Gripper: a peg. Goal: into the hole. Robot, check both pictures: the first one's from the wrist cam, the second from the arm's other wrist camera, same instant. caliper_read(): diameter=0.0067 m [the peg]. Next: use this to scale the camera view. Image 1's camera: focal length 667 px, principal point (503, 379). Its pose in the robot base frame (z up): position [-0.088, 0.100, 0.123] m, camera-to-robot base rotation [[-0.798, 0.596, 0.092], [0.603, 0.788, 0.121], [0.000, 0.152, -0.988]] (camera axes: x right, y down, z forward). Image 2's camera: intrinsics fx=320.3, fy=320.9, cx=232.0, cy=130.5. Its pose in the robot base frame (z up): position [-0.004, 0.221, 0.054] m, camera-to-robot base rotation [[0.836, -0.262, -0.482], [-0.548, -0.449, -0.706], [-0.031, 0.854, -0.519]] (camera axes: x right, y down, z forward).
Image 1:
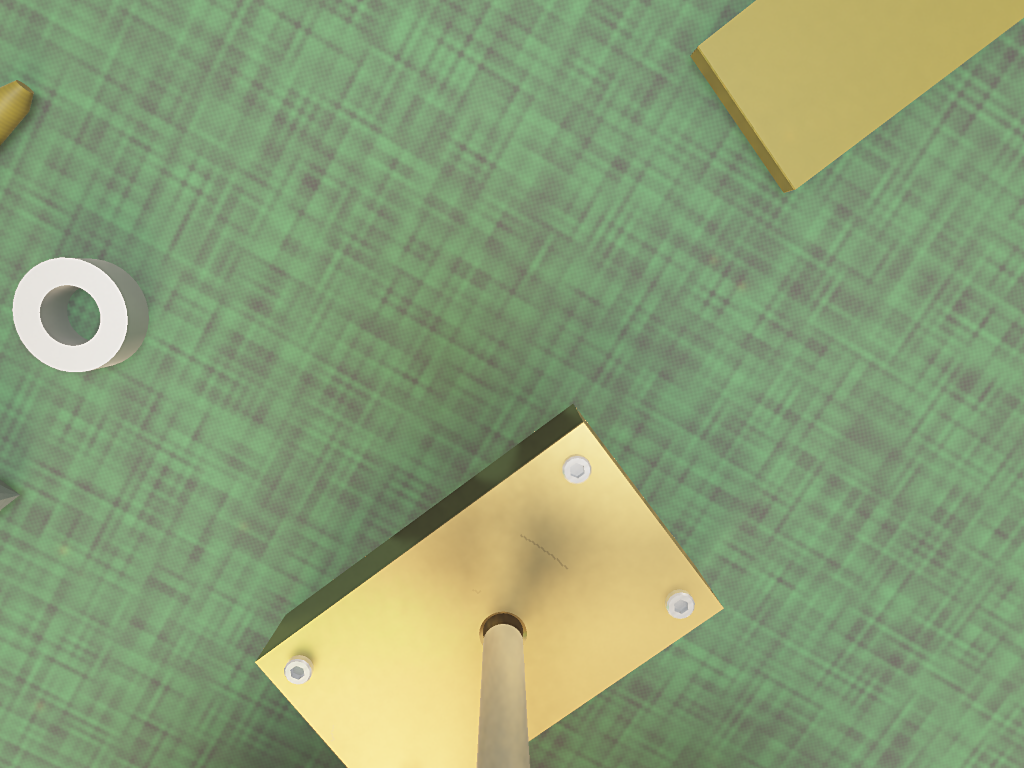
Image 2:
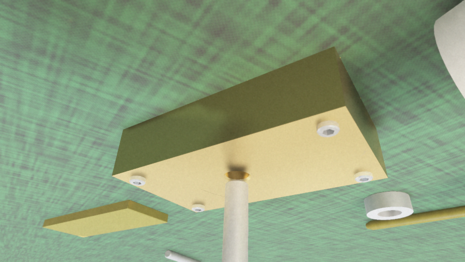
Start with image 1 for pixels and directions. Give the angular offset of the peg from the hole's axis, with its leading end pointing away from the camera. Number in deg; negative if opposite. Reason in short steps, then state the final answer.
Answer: If it were straight, the peg would be seen about 30° from end-on
It's seen about 30° from end-on
Its back end leans 30 - 30 = 0°
So: 0
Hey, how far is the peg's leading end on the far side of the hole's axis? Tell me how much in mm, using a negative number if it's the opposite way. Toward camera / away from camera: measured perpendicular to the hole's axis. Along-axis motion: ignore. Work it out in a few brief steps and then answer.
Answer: Image 1: leading end at (503, 640), hole at (503, 634)
Image 2: leading end at (236, 183), hole at (237, 176)
Let g be the gap along the axis, d the offset away from image 1's camera, and s the offset to the right in image 1
s ≈ 0.0 mm
In image 1 it looks 1.0 mm out along the axis: 0.49 g + 0.87 d = 1.0
In image 2 it looks 1.8 mm out along the axis: 0.92 g - 0.39 d - 0.03 s = 1.8
Solving: g = 2.0 mm, d = 0.0 mm
So: 0.0
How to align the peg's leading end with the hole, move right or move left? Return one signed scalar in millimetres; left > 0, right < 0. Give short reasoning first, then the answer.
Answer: Leading end at (503, 640), hole at (503, 634)
Gap along the axis ≈ 2.0 mm
Pushed straight in, it lands at (503, 634)
Its miss has a component of 0.2 px right
Scale that way ≈ 5.82 px/mm
Offset = 0.2 / 5.82 = 0.0 mm
So: 0.0
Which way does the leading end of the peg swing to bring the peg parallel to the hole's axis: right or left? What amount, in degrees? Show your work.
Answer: Leading end at (503, 640)
20 mm back along its center line: (503, 717)
If it were straight, that would be at (503, 717)
The difference has a component of 0.0 px right
At about 7.18 px/mm, that's 0.0 / 7.18 = 0.0 mm
Its back end leans asin(0.0 / 20) = 0° that way
So: 0°
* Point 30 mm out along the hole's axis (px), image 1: (502, 758)
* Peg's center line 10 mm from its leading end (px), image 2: (236, 217)
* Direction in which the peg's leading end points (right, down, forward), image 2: [0.03, -0.85, 0.52]
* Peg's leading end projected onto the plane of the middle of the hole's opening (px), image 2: (237, 176)
